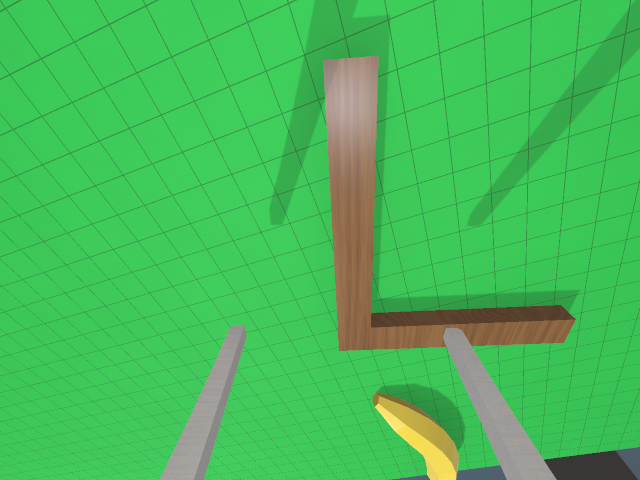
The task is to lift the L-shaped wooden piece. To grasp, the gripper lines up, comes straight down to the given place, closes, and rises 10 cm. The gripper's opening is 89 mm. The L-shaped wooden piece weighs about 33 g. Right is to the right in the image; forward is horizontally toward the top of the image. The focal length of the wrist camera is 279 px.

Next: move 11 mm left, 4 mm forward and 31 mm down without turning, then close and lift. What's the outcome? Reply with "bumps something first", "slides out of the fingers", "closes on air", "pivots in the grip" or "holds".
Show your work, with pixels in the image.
Open fingertips: (238, 280) and (403, 282)
Their height above the table: 5 mm
Way in: clear.
The fingers overlap it by 6 mm from their tips.
Width at the pads: 18 mm
Once gripped, the pads press on it head-on.
Weight: about 33 g
Center of mass: (405, 281), 28 mm horizontally from the middle of where it's gripped
The pads can hold that.
Answer: holds
